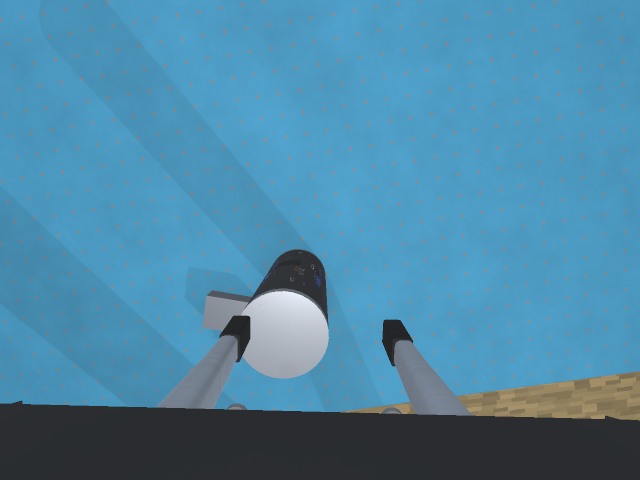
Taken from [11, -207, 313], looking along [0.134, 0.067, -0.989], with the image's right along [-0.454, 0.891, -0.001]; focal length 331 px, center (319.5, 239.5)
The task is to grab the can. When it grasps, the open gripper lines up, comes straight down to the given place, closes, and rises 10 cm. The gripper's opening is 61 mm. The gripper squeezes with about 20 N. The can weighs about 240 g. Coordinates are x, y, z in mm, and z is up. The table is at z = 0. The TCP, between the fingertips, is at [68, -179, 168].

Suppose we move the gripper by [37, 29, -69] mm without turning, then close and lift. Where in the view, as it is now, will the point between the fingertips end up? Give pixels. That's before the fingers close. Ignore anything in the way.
[331, 350]

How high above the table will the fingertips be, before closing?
99 mm

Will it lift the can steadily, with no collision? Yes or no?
No

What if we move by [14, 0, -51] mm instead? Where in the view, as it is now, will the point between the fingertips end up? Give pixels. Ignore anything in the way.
[307, 314]

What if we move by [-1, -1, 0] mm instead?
[315, 327]
